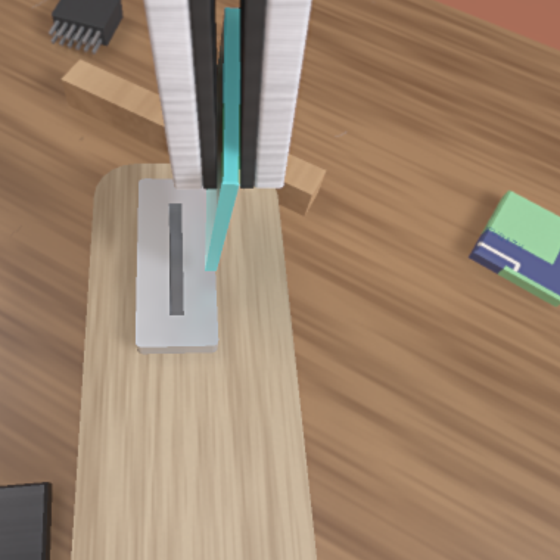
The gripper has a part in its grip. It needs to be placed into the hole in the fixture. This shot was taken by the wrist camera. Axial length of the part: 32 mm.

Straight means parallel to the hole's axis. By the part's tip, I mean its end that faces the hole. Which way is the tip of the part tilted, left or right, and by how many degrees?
Left, 1.8 degrees
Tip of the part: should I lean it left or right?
Right.
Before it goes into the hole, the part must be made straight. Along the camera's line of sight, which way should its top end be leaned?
Away from the camera
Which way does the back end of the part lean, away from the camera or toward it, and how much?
Toward the camera, 11.2 degrees.
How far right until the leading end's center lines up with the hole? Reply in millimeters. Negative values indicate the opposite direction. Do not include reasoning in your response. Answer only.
-6.5
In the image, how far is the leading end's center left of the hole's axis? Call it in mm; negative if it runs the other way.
-6.5
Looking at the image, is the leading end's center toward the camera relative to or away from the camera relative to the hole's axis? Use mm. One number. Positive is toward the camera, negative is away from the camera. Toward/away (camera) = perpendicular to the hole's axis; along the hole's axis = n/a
-6.7
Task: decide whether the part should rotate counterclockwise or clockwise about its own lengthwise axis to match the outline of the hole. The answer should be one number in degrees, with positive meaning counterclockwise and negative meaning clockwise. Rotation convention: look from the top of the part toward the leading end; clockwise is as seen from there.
2.6
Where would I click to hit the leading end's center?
(211, 209)
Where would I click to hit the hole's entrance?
(176, 256)
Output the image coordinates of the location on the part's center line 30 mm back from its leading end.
(230, 102)
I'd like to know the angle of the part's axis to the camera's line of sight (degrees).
25.8°
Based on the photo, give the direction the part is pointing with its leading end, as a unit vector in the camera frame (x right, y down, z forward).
[-0.08, 0.19, 0.98]
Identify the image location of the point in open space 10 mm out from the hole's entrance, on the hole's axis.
(174, 225)
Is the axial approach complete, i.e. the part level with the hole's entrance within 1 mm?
no
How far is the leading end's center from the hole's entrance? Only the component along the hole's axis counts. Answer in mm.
5.9 mm
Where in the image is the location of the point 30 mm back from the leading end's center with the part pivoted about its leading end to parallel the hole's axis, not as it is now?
(222, 64)
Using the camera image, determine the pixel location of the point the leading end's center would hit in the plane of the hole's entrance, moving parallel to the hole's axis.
(210, 227)
